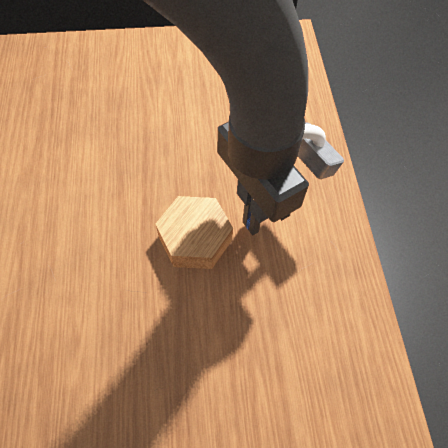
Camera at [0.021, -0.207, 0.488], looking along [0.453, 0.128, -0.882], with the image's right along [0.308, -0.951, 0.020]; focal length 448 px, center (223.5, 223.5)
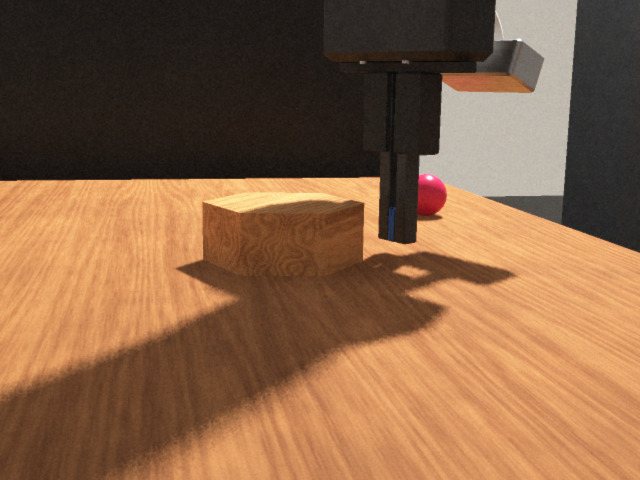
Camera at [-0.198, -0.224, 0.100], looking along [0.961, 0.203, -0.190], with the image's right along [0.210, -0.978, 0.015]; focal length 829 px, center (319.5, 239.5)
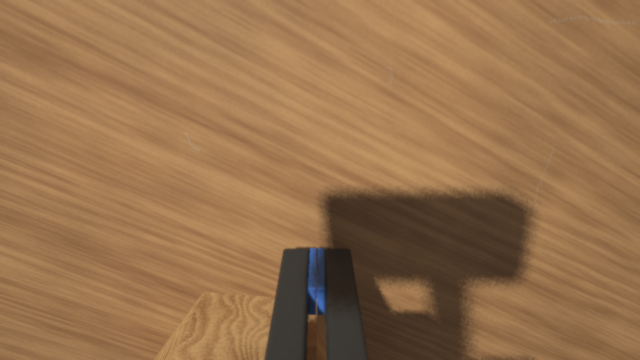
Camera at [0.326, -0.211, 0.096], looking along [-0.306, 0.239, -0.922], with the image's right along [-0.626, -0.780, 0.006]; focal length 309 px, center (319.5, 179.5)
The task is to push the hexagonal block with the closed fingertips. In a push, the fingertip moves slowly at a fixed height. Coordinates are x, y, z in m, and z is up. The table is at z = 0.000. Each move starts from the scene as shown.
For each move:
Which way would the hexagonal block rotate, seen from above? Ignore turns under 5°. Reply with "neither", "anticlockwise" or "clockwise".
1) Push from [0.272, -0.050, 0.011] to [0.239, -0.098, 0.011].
anticlockwise
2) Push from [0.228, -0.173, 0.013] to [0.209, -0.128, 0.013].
clockwise
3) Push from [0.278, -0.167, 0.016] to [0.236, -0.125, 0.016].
clockwise
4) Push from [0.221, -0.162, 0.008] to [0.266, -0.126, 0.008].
anticlockwise
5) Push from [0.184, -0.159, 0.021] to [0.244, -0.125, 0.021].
anticlockwise
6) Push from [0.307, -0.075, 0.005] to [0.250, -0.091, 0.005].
anticlockwise
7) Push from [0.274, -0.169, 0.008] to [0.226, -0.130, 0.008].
clockwise
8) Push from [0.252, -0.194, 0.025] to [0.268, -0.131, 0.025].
anticlockwise
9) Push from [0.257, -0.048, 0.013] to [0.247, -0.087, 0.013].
neither
